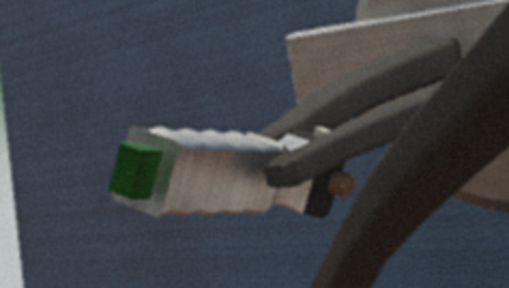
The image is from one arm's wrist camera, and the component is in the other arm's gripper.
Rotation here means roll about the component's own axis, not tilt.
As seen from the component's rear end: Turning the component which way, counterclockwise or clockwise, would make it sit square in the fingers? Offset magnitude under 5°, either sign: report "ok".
Clockwise
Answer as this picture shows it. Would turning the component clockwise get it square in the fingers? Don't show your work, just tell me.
No
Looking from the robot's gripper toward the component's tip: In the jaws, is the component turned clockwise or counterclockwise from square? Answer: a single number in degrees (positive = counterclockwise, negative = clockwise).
22
